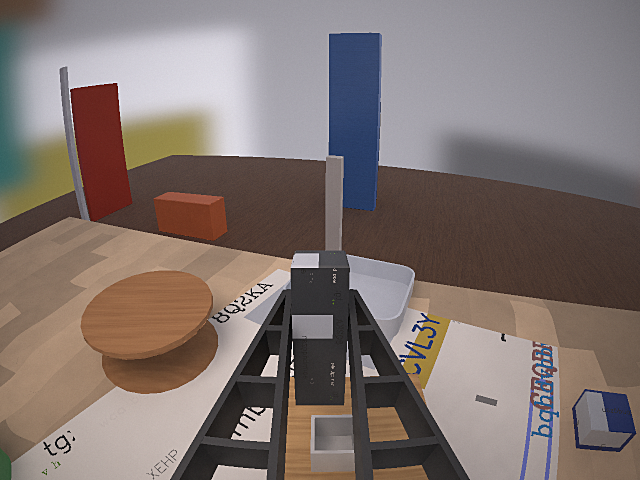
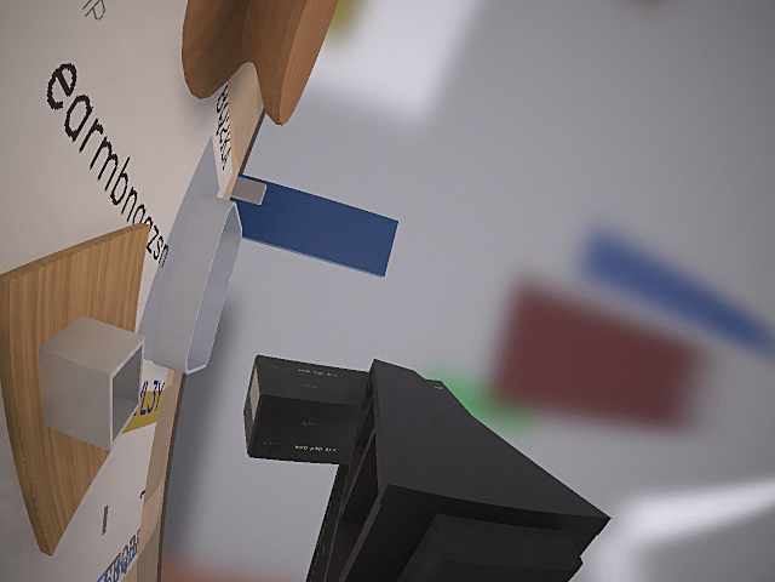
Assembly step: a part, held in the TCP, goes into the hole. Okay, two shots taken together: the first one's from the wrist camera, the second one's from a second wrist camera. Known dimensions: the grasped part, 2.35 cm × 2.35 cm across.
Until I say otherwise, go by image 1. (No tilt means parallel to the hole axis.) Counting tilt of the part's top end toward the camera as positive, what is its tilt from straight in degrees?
-11°
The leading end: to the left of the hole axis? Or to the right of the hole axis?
left
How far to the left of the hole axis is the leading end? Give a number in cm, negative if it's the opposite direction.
+0.9
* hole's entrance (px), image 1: (334, 433)
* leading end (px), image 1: (319, 391)
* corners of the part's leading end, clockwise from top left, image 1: (299, 379), (339, 379), (342, 405), (297, 405)
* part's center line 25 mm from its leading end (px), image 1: (319, 352)
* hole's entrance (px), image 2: (126, 392)
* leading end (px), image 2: (250, 404)
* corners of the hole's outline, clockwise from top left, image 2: (142, 344), (138, 403), (112, 442), (112, 377)
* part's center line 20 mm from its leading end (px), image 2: (311, 412)
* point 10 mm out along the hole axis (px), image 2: (154, 401)
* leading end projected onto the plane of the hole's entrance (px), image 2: (128, 368)
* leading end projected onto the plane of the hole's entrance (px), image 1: (319, 433)
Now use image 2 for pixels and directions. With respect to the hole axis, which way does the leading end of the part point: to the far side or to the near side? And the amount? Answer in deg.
9° to the near side
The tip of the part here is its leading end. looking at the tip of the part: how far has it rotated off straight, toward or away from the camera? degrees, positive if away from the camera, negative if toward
-9°
